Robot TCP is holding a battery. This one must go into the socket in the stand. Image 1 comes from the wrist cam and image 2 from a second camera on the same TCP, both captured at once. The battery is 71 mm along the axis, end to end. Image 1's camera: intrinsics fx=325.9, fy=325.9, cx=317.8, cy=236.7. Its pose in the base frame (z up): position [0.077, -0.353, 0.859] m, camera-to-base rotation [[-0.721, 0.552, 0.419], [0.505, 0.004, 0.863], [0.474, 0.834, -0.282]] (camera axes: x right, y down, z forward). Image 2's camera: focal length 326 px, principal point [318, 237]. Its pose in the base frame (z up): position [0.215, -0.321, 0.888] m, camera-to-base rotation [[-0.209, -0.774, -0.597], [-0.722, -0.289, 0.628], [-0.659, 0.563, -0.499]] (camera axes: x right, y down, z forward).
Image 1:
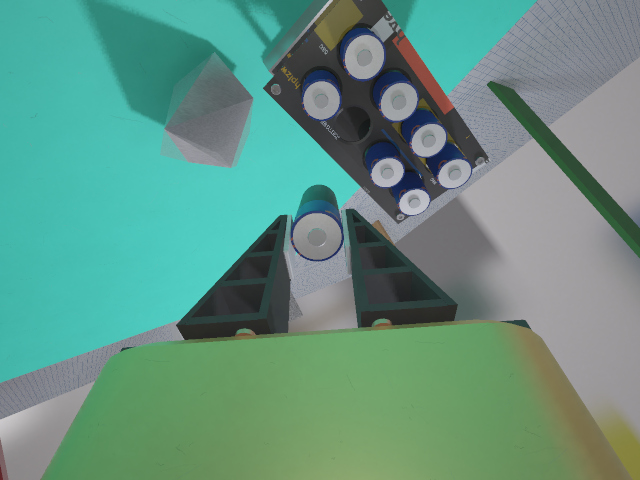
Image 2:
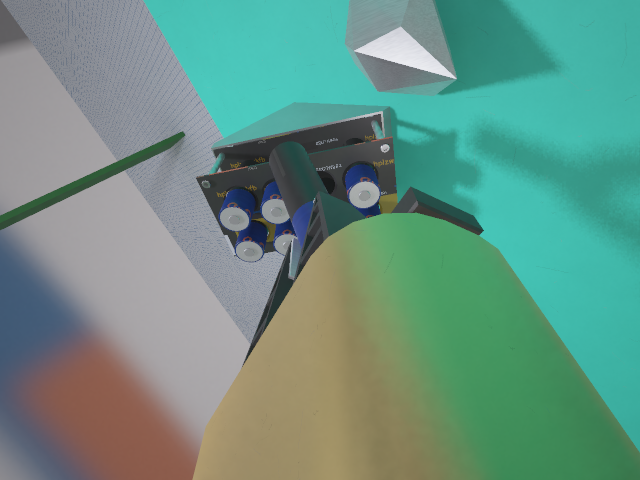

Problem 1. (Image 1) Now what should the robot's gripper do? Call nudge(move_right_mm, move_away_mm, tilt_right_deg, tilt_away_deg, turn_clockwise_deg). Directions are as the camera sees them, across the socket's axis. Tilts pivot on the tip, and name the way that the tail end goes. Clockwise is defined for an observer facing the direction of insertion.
nudge(25.6, -30.3, -2, 20, 0)
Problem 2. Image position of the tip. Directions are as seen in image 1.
[319, 202]
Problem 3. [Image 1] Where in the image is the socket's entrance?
[353, 125]
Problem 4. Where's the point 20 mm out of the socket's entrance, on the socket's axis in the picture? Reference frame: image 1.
[356, 137]
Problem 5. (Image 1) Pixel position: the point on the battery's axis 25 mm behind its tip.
[318, 211]
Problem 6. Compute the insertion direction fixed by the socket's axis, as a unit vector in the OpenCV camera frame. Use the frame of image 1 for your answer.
[-0.01, -0.61, 0.79]
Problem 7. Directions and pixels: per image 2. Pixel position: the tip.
[287, 158]
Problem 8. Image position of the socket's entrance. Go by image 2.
[319, 185]
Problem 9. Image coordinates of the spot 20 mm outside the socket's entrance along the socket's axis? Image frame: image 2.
[319, 200]
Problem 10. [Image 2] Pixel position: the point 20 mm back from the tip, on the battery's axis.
[297, 180]
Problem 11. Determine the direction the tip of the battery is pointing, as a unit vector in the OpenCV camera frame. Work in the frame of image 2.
[-0.31, -0.70, 0.64]
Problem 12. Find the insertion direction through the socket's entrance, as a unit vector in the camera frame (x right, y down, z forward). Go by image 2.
[-0.01, -0.61, 0.79]
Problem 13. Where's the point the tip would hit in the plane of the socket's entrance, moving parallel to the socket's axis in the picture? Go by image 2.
[291, 135]
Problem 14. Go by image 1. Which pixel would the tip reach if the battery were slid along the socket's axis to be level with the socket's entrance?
[318, 175]
